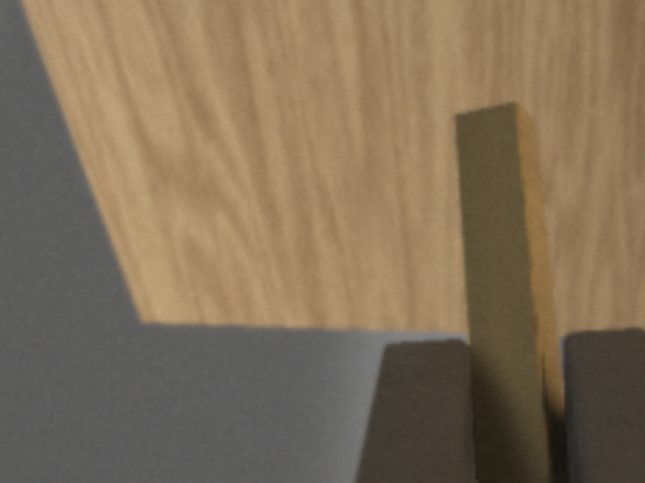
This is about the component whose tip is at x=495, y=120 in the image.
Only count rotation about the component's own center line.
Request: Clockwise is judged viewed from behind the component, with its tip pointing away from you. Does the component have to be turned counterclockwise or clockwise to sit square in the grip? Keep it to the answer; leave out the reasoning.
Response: clockwise
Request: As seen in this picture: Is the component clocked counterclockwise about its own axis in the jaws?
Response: yes
